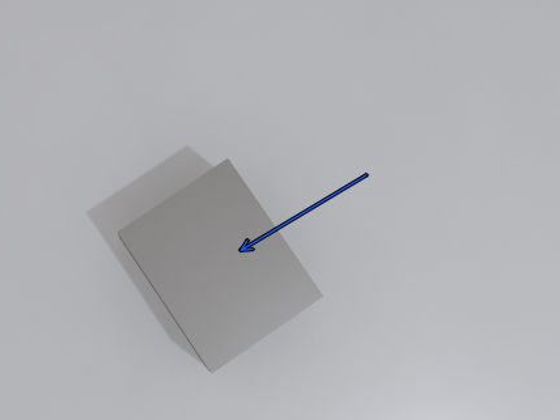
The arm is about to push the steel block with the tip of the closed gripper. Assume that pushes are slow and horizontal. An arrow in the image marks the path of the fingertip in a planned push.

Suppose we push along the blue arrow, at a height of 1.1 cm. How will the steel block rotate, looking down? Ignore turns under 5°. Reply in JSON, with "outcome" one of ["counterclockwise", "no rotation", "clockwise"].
{"outcome": "no rotation"}
